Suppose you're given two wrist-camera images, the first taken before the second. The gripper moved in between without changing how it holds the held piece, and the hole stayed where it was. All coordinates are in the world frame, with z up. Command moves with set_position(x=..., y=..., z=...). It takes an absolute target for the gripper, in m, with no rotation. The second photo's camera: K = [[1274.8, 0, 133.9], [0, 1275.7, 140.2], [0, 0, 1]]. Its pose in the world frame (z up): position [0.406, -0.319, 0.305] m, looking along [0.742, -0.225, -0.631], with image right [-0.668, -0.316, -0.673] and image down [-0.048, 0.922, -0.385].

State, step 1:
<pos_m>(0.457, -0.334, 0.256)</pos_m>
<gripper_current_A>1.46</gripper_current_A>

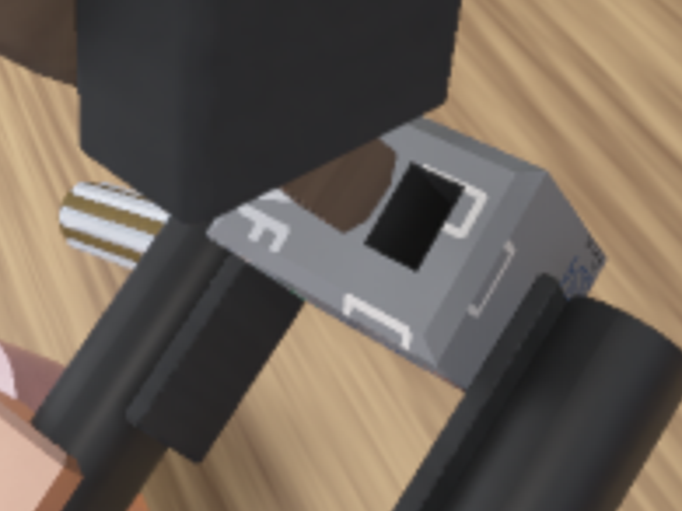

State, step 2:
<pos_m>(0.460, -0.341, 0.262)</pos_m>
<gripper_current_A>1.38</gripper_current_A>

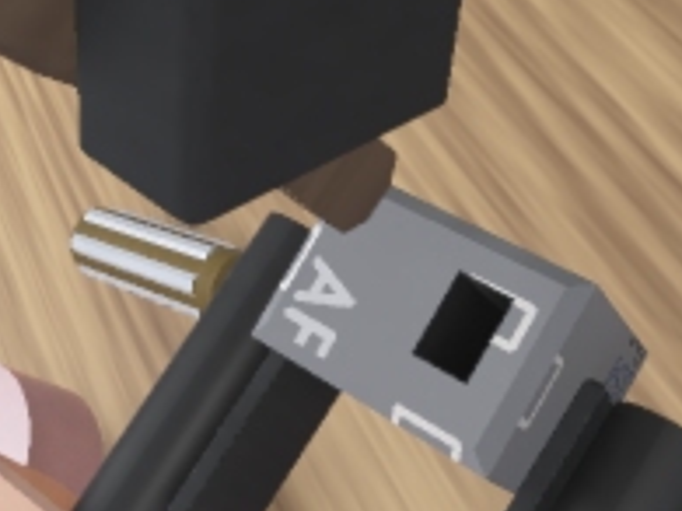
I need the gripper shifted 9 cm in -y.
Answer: set_position(x=0.460, y=-0.431, z=0.262)
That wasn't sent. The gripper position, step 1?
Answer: (0.457, -0.334, 0.256)
